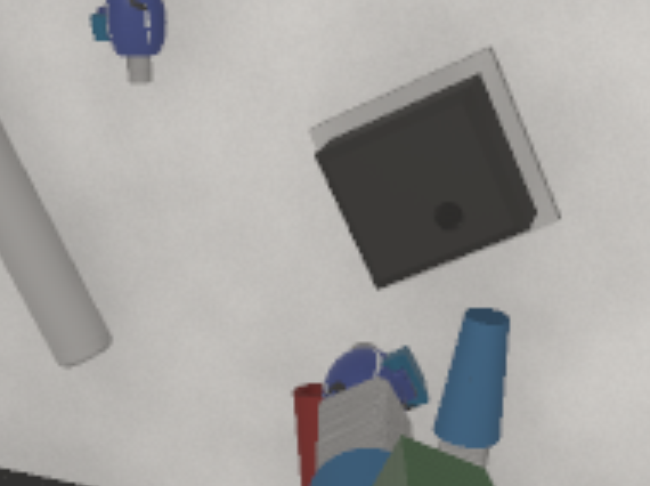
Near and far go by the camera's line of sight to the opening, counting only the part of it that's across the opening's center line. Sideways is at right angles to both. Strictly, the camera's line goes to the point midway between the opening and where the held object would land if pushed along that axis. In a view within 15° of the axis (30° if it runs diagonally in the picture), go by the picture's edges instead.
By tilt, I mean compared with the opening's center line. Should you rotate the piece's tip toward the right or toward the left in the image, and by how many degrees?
Toward the right, 14°
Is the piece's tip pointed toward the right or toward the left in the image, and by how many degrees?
Toward the left, 14°
